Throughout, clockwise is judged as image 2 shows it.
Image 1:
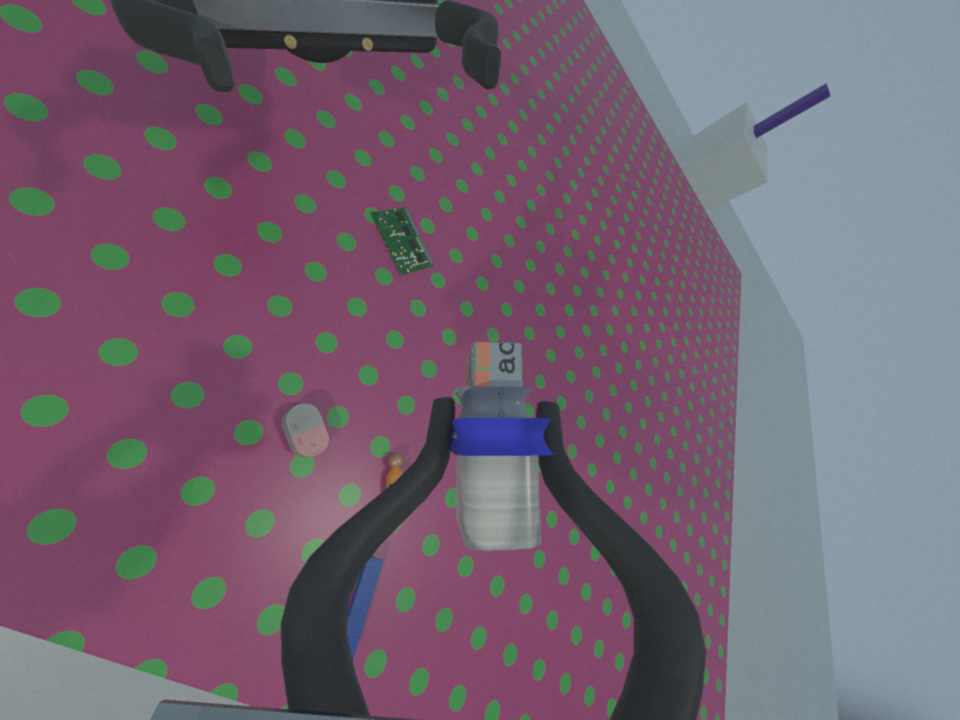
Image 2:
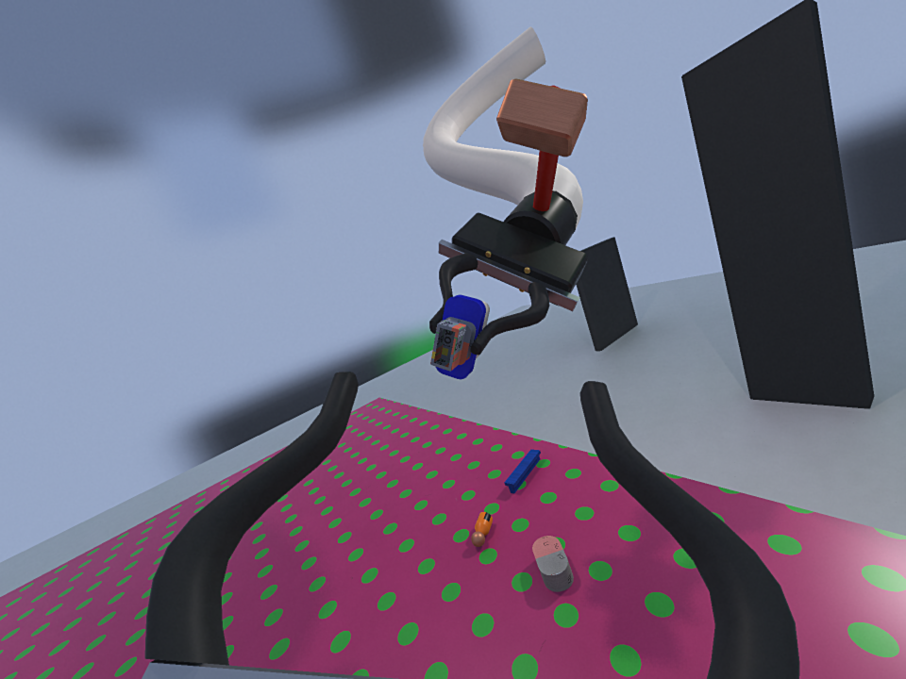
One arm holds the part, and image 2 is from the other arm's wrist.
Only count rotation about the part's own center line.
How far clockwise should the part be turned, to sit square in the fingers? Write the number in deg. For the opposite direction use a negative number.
9.5
